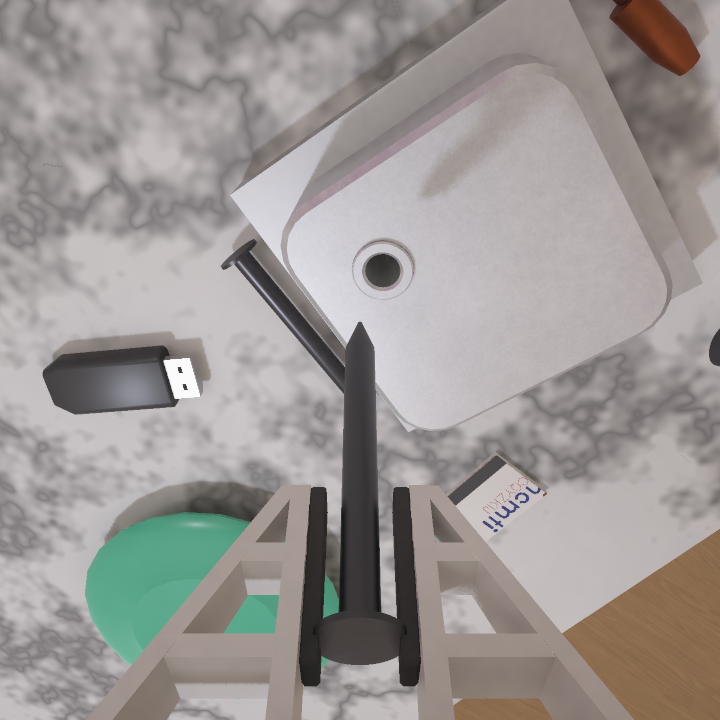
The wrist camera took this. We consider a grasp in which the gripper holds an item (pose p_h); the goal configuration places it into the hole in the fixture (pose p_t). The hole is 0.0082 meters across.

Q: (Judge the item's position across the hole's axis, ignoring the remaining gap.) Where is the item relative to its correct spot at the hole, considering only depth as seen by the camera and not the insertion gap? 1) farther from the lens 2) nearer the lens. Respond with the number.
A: 1
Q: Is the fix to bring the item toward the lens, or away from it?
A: Toward the lens, 2.0 mm.
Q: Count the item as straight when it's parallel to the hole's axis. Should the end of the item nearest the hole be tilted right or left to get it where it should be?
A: right
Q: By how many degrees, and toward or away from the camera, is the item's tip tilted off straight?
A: 11.6 degrees, toward the camera.
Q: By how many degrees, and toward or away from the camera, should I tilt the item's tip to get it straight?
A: 11.6 degrees, away from the camera.
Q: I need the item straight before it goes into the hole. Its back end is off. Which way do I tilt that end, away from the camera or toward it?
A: Toward the camera.
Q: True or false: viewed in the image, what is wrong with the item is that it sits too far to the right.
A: False
